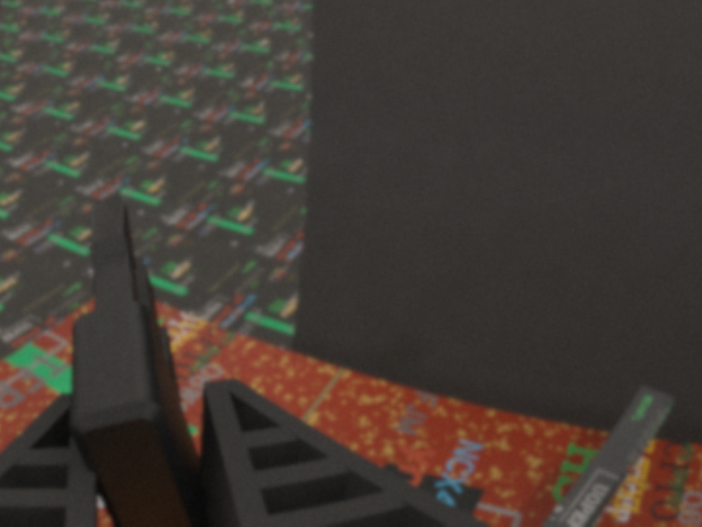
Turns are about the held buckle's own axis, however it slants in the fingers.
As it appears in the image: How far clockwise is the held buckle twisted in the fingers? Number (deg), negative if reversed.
-14
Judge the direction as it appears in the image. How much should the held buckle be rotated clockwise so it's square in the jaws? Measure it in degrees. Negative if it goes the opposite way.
14
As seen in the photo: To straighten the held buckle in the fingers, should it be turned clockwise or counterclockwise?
Clockwise
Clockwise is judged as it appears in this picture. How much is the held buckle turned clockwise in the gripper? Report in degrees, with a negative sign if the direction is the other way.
-14
